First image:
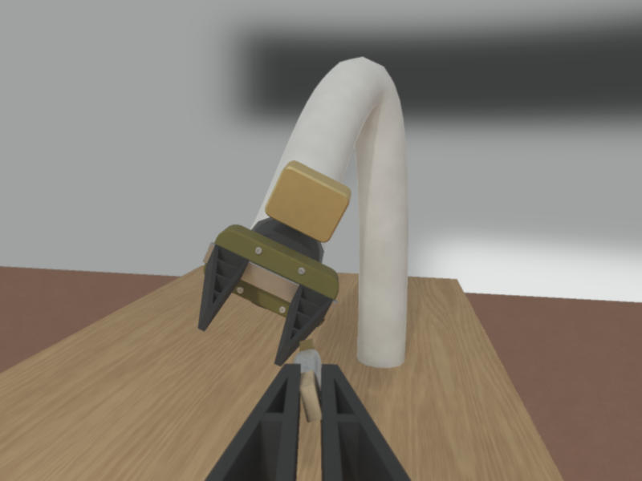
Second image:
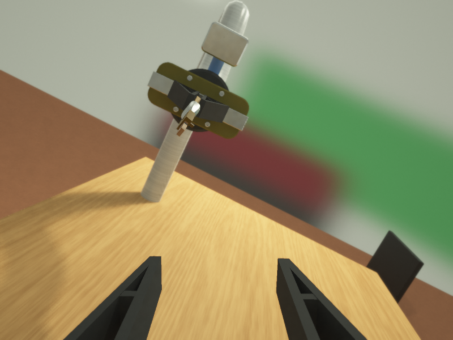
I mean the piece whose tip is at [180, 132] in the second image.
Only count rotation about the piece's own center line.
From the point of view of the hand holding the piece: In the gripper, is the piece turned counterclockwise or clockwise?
Counterclockwise
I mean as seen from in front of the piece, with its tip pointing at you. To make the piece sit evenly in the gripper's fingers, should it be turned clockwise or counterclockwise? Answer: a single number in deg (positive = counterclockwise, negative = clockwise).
14
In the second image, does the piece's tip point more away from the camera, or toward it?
Toward
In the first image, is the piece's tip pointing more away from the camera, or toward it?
Away
